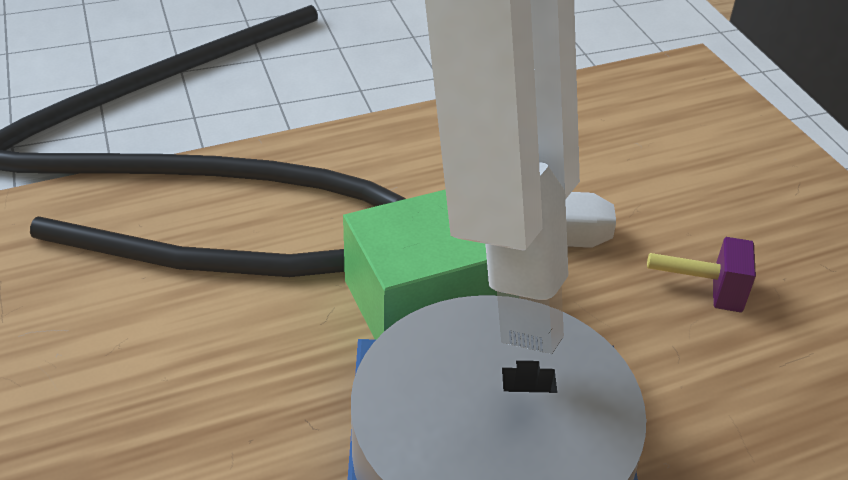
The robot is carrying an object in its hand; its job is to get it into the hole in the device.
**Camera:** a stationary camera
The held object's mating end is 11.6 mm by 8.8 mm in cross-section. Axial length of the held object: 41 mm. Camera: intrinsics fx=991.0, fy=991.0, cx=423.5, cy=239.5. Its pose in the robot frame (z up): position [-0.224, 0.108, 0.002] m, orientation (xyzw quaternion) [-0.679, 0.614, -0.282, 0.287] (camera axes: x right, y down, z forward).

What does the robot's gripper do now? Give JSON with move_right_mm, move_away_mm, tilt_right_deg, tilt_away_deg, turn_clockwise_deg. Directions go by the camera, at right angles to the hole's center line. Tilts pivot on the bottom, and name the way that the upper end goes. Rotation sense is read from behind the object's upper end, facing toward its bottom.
{"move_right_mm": 0.7, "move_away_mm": -0.4, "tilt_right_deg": 10, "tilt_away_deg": -10, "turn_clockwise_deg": -28}
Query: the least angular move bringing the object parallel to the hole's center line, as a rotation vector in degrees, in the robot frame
[9, -11, 0]
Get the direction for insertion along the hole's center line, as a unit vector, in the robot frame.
[0.00, 0.00, -1.00]
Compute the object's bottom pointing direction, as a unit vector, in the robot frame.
[-0.19, -0.15, -0.97]
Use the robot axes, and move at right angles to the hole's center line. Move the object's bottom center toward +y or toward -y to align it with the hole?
-y
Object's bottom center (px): (532, 340)
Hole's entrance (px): (529, 380)
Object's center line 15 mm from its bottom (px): (528, 281)
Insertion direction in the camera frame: [-0.03, 0.74, 0.68]
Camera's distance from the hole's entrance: 22.2 cm
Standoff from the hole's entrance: 12.5 mm
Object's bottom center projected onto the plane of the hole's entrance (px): (526, 378)
